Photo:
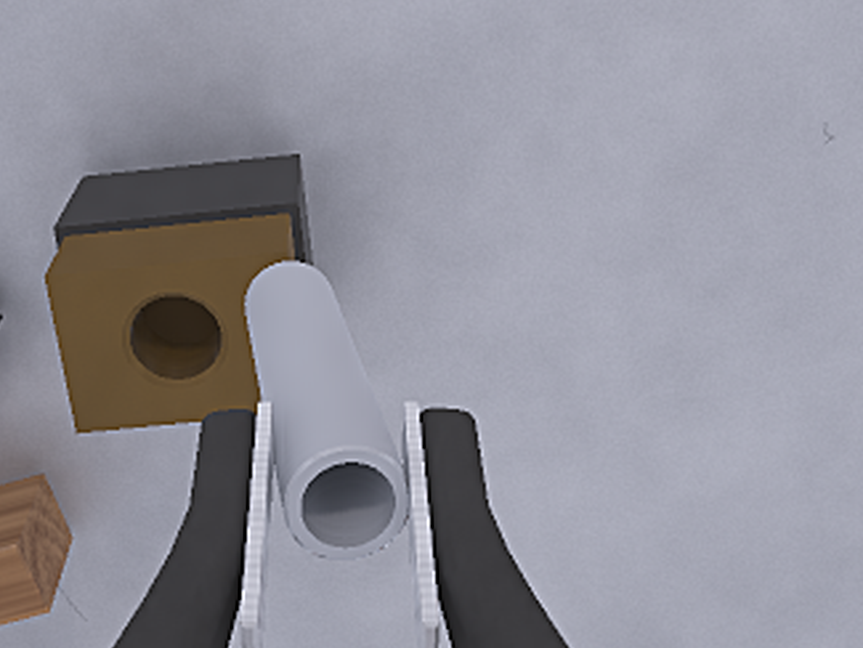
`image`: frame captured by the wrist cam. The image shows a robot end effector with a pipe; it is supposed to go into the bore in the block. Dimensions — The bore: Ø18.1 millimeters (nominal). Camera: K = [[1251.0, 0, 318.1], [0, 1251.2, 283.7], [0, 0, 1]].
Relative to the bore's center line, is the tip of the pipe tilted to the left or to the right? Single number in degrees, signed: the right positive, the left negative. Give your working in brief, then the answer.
Tip at (289, 304)
50 mm back along its center line: (325, 427)
If it were straight, that would be at (284, 447)
The difference has a component of 37.6 px to the right
At about 7.31 px/mm, that's 37.6 / 7.31 = 5.1 mm
Its back end leans asin(5.1 / 50) = 6° that way, so its tip points to the left
So: -6

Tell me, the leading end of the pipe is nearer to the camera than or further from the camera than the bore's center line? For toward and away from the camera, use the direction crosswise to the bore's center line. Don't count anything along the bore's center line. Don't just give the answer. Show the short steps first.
Tip at (289, 304), bore at (175, 341)
Gap along the axis ≈ 22.6 mm
Pushed straight in, it lands at (291, 257)
Its miss has a component of 99.8 px nearer to the camera
Scale that way ≈ 4.76 px/mm
Offset = 99.8 / 4.76 = 21.0 mm
So: Nearer

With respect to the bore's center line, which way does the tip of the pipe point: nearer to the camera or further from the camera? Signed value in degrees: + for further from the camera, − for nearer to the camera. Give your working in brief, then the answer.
Tip at (289, 304)
50 mm back along its center line: (325, 427)
If it were straight, that would be at (284, 447)
The difference has a component of 24.7 px nearer to the camera
At about 6.47 px/mm, that's 24.7 / 6.47 = 3.8 mm
Its back end leans asin(3.8 / 50) = 4° that way, so its tip points further from the camera
So: +4

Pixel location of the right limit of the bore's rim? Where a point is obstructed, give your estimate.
(220, 347)

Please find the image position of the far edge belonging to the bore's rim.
(169, 382)

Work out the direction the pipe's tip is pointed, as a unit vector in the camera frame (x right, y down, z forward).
[-0.12, -0.32, 0.94]

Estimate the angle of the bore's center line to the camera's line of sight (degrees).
26°
